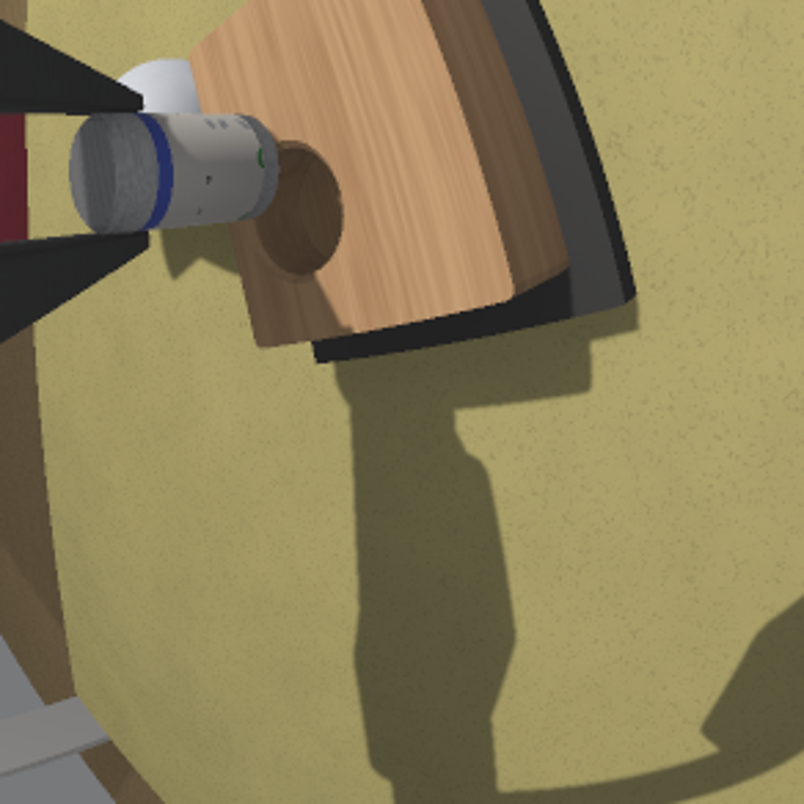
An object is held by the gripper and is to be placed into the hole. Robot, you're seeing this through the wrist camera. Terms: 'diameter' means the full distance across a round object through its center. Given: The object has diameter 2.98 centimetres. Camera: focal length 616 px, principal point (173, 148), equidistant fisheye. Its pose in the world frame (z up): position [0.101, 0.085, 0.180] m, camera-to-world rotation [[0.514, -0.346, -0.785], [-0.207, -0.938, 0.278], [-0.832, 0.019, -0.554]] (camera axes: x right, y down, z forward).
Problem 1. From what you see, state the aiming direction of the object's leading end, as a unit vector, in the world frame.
[0.00, 0.00, -1.00]
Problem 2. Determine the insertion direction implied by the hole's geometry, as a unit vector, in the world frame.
[0.00, 0.00, -1.00]
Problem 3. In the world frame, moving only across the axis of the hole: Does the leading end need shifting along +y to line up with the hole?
No
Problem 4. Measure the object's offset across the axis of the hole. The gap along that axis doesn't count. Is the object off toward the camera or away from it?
away
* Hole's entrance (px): (289, 212)
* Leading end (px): (248, 166)
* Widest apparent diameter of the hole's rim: 129 px
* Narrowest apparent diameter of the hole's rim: 89 px
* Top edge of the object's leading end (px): (244, 122)
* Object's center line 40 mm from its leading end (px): (126, 172)
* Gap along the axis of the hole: 1.1 mm
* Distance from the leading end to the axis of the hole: 19.8 mm
